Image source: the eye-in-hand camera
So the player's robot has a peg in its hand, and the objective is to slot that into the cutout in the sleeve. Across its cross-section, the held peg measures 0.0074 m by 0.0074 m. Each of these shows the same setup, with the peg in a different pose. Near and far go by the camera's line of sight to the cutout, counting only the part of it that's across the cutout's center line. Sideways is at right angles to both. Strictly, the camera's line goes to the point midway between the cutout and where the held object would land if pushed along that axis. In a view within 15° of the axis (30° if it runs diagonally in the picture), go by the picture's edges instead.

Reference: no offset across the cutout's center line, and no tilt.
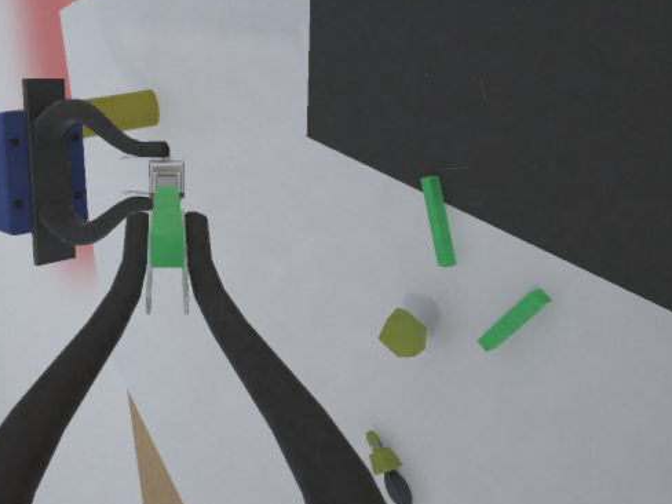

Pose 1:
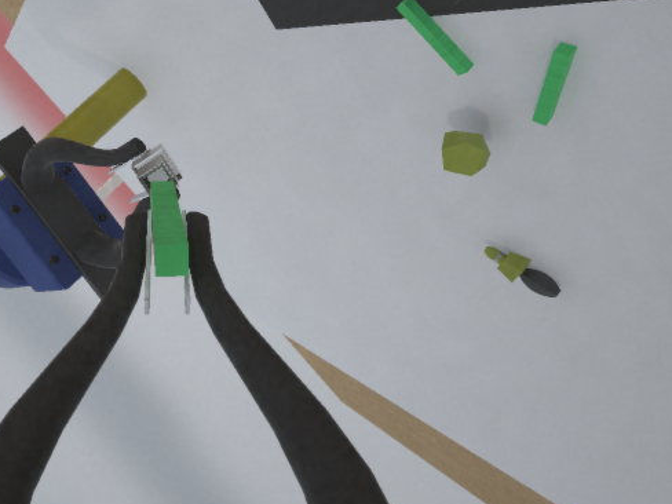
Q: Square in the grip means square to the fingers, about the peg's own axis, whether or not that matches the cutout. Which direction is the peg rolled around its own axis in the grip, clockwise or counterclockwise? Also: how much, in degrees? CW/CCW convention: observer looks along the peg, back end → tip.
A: 0 degrees
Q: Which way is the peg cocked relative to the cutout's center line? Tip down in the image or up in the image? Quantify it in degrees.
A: 0 degrees
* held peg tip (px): (162, 192)
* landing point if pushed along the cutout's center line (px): (161, 186)

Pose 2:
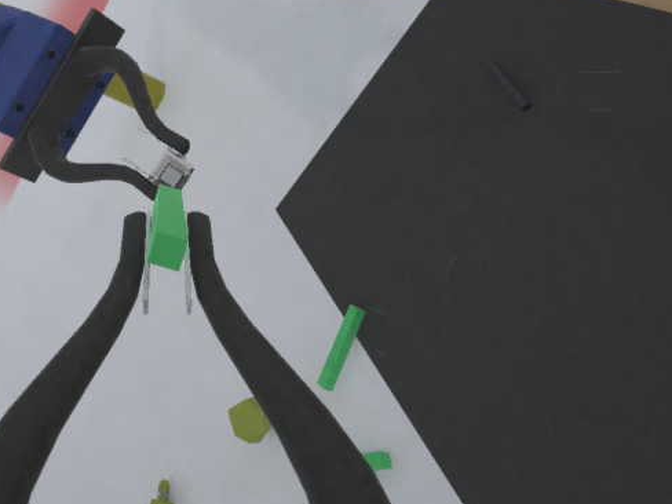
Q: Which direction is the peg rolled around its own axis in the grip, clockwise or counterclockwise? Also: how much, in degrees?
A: clockwise, 17 degrees
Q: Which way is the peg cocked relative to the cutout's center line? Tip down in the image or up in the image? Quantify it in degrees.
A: 0 degrees
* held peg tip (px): (167, 197)
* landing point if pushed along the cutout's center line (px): (167, 183)

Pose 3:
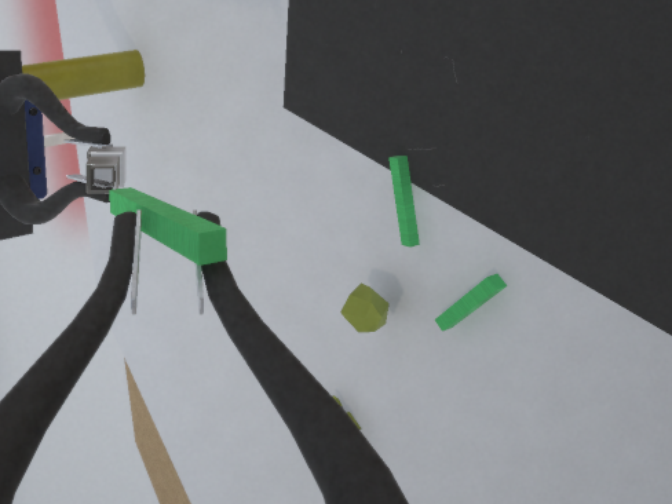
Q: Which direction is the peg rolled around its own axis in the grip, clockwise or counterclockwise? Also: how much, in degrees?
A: counterclockwise, 1 degree
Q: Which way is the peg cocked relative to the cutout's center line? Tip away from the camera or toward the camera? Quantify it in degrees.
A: away, 15 degrees
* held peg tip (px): (120, 200)
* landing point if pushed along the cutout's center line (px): (123, 188)

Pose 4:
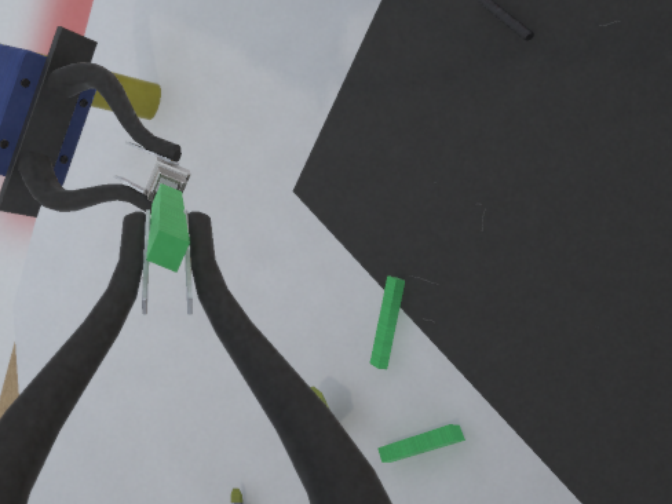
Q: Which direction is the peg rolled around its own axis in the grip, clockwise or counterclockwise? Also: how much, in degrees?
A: clockwise, 23 degrees
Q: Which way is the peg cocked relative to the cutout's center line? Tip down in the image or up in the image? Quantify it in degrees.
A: 0 degrees
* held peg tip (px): (167, 197)
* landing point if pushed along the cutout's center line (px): (167, 191)

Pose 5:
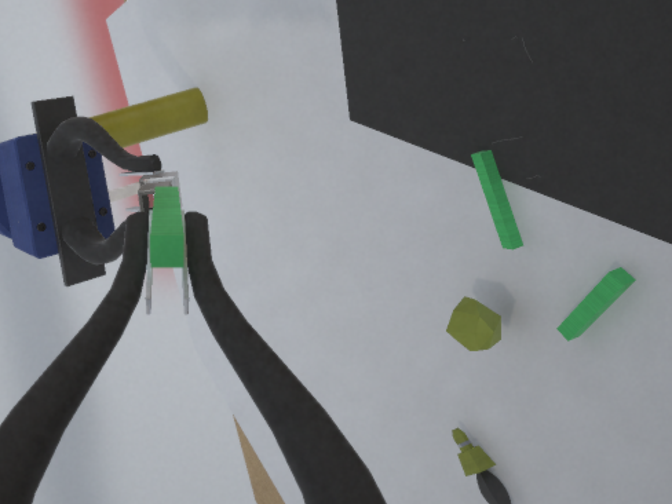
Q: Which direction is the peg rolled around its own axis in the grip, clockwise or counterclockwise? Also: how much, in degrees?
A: 0 degrees
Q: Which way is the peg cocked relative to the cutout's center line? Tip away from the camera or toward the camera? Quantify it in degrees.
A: away, 4 degrees
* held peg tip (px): (166, 197)
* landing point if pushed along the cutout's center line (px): (169, 192)

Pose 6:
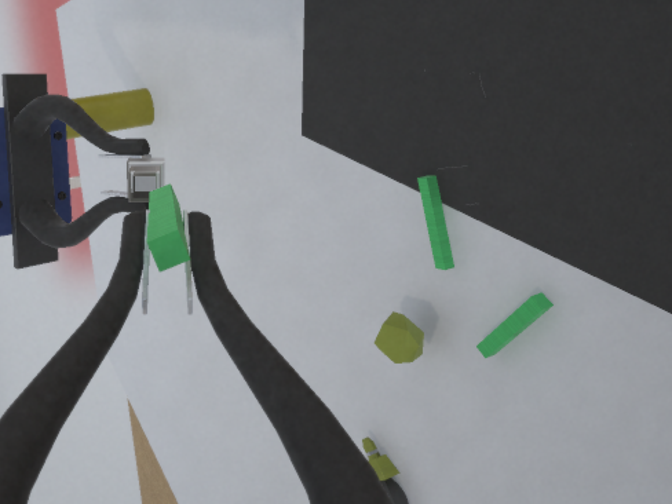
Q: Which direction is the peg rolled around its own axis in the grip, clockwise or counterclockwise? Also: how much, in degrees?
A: counterclockwise, 22 degrees
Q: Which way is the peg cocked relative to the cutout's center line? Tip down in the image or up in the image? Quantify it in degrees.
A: 0 degrees
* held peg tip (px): (164, 198)
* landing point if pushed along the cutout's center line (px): (164, 194)

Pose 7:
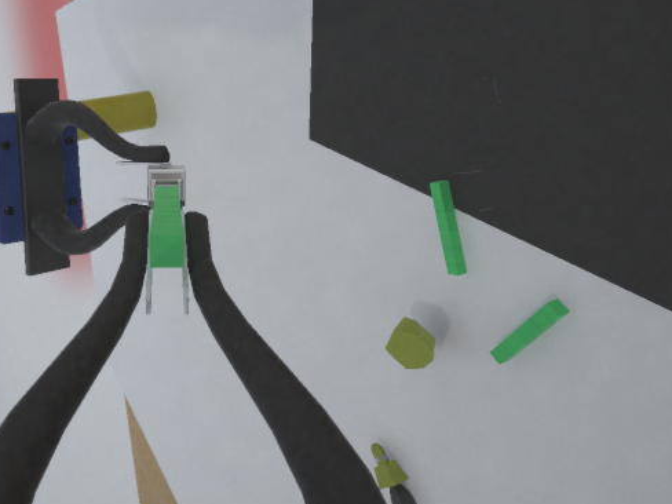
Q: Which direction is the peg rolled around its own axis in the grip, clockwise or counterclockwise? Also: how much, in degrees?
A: 0 degrees
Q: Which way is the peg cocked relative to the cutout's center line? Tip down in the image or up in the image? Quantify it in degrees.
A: 0 degrees
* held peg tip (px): (166, 198)
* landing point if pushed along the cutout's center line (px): (166, 196)
